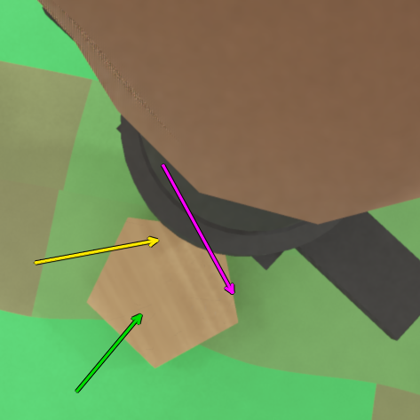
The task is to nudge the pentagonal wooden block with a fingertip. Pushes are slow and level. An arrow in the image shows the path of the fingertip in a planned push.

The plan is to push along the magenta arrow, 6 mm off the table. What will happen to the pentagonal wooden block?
It slides, and turns clockwise by about 40° (seen from above).
